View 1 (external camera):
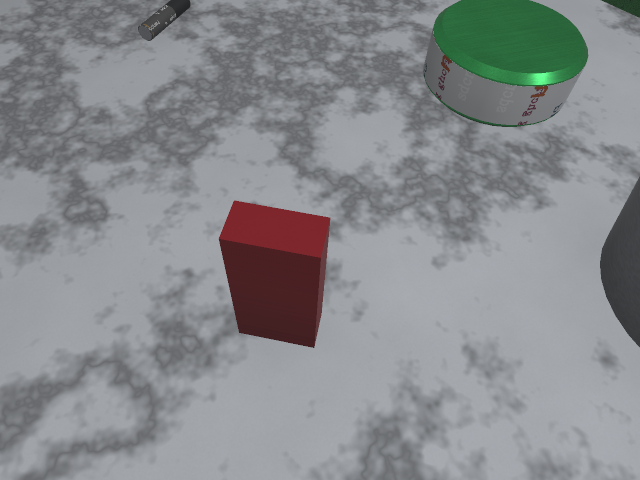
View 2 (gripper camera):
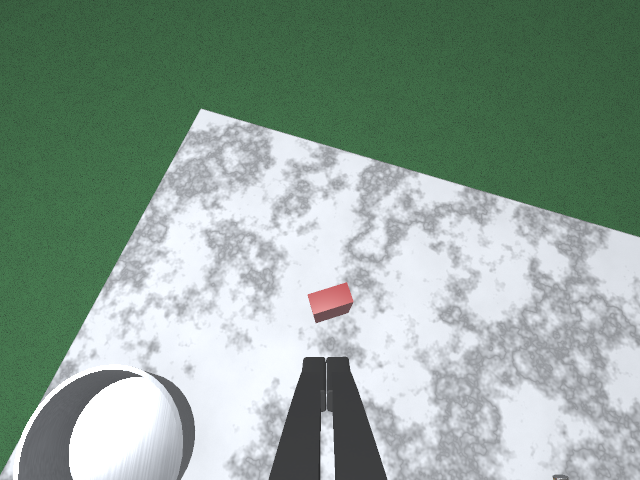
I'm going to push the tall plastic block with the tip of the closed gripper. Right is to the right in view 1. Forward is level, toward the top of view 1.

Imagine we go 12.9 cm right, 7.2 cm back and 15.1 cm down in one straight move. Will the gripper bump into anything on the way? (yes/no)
yes
